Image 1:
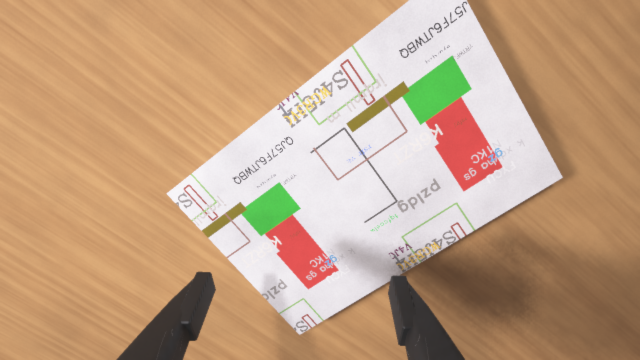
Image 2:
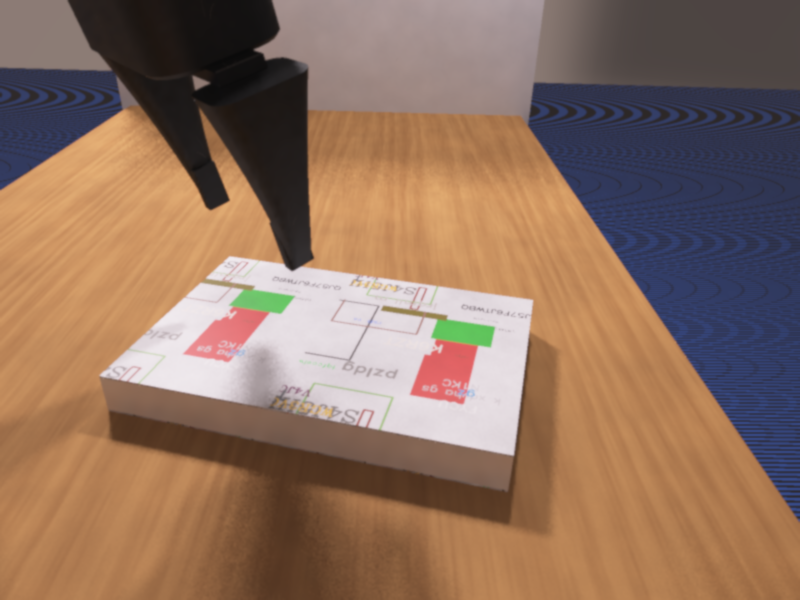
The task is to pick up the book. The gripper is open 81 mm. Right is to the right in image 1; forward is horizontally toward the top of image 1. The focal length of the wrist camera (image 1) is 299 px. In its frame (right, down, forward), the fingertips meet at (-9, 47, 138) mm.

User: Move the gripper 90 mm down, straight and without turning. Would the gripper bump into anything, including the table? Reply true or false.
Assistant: true
